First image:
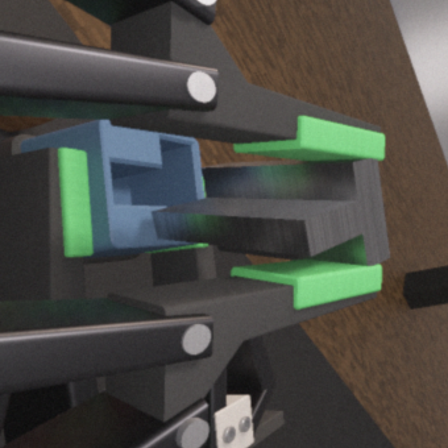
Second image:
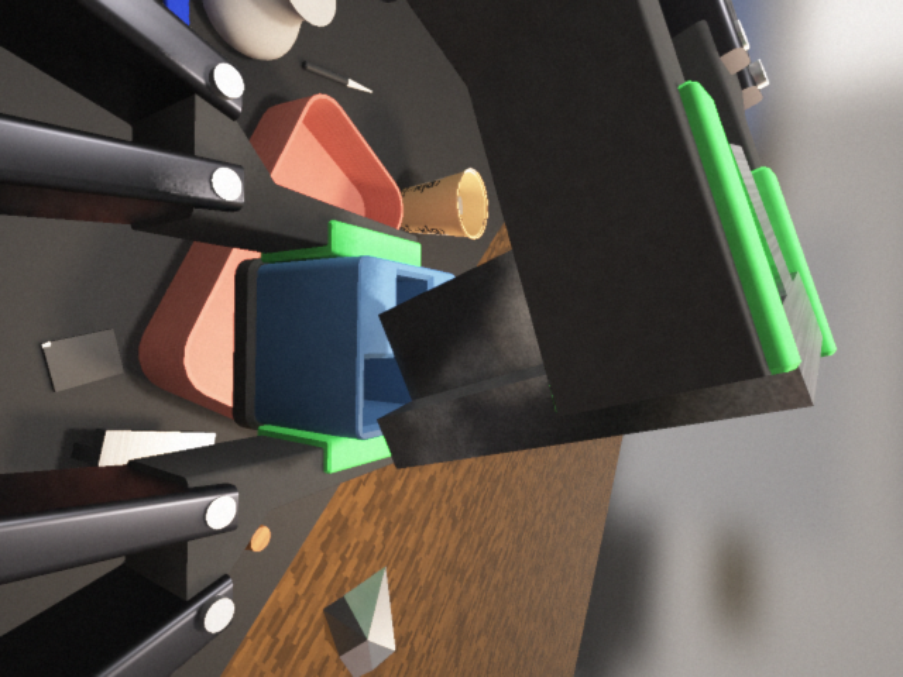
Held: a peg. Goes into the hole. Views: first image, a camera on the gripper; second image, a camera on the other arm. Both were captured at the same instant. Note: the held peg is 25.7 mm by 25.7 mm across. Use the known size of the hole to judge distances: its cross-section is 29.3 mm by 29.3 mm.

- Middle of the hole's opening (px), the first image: (161,186)
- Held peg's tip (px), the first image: (197,213)
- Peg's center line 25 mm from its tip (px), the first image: (252,216)
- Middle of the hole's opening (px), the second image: (414,347)
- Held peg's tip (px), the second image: (417,374)
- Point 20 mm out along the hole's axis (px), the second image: (500,350)
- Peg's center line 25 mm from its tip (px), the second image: (526,338)
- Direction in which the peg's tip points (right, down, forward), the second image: [-0.71, 0.27, 0.65]
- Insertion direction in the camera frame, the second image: [-0.85, -0.02, 0.53]
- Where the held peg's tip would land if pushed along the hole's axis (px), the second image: (387,372)
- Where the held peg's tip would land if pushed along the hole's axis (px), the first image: (177,217)
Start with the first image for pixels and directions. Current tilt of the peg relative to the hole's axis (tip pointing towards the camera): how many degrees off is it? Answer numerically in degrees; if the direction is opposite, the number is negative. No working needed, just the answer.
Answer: -18.4
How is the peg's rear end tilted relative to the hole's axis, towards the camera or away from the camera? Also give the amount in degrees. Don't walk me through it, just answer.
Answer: 18.4 degrees towards
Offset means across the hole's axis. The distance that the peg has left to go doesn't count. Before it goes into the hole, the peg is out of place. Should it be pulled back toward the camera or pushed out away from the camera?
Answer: Pulled back
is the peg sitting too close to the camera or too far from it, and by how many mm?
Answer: too far from the camera, 3.0 mm
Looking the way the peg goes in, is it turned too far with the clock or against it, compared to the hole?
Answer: Against it
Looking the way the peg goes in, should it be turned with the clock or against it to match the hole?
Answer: With it
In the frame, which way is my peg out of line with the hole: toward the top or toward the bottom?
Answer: bottom
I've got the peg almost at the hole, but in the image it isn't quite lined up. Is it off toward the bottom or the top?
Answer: bottom
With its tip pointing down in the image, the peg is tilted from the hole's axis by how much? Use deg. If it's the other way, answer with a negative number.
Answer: -7.0
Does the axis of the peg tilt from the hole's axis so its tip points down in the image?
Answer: No
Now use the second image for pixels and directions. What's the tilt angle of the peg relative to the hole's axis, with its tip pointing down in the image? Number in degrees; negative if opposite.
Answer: 15.8
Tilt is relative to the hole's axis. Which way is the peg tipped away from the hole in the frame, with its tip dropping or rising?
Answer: dropping
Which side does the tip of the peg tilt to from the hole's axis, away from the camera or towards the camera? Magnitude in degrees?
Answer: 11.8 degrees away
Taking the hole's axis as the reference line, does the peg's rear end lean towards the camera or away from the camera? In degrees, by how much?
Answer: 11.8 degrees towards
